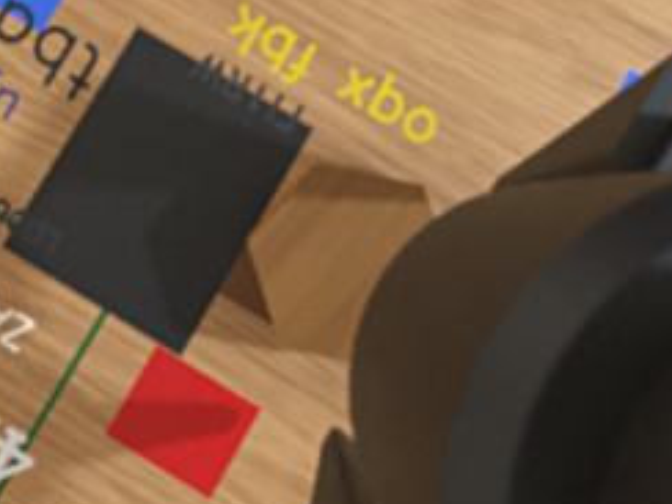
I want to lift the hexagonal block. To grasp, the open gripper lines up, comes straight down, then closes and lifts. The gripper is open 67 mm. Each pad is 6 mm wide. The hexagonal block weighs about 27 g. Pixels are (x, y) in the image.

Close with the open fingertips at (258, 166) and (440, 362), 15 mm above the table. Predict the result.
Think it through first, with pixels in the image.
Way in: clear.
The fingers overlap it by 10 mm from their tips.
Width at the pads: 45 mm
Once gripped, the pads press on it about 5° from head-on.
Weight: about 27 g
Center of mass: (345, 261), 1 mm horizontally from the middle of where it's gripped
The pads can hold that.
Answer: It's held firmly, and lifts cleanly.
